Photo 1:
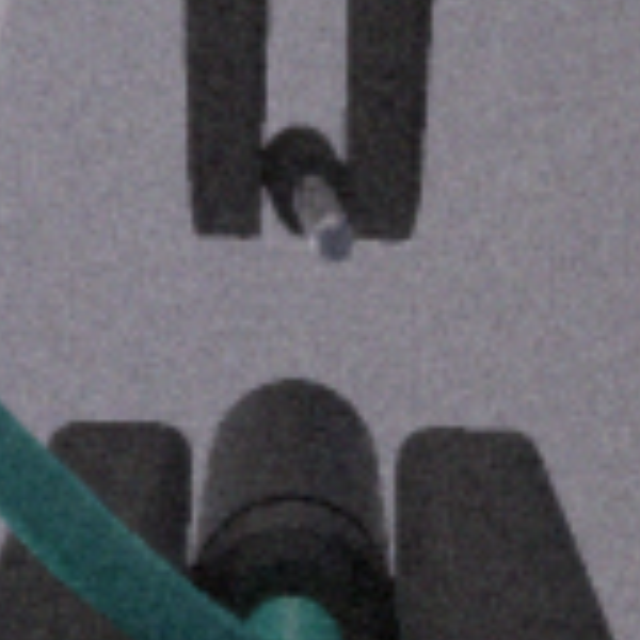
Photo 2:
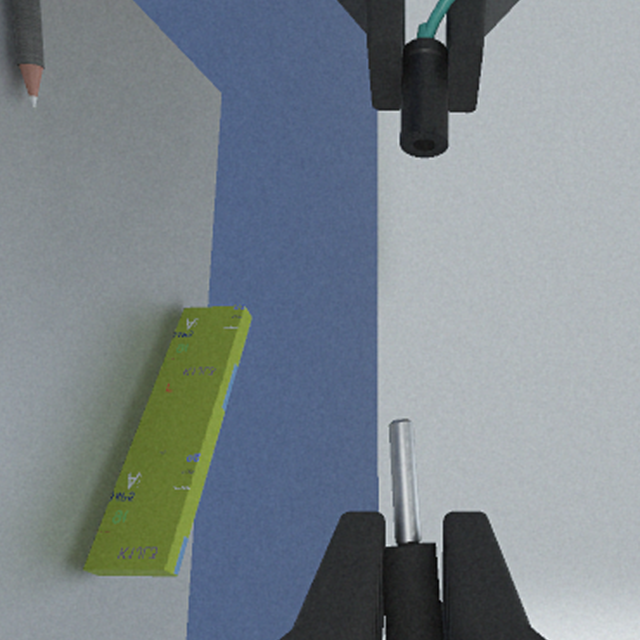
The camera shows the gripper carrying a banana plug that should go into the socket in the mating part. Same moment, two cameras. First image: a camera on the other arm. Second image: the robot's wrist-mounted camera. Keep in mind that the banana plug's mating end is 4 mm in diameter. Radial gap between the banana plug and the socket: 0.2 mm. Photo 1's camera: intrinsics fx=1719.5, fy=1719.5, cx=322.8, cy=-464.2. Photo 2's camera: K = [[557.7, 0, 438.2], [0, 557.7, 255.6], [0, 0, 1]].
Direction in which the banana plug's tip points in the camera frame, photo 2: [-0.09, -0.91, 0.41]
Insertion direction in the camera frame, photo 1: [0.01, -0.20, -0.98]
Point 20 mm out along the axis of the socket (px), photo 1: (293, 372)

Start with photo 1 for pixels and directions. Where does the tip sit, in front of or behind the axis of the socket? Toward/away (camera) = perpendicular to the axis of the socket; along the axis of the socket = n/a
In front

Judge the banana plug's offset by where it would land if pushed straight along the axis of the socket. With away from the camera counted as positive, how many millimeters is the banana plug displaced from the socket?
-2 mm
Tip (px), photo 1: (332, 242)

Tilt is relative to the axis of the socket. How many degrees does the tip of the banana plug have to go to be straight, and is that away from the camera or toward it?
2.8°, toward the camera

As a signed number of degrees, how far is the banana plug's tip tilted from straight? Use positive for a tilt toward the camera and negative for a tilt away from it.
-2.8°
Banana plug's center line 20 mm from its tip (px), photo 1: (310, 191)
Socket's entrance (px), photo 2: (424, 144)
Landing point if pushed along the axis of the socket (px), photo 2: (407, 138)
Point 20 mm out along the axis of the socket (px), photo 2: (423, 236)
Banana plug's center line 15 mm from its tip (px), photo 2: (407, 523)
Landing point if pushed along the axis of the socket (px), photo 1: (349, 434)
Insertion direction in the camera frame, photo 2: [0.00, -0.93, 0.37]

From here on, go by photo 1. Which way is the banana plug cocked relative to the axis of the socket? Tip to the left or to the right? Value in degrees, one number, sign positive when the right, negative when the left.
5.1
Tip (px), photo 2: (400, 420)
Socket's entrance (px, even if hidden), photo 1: (292, 471)
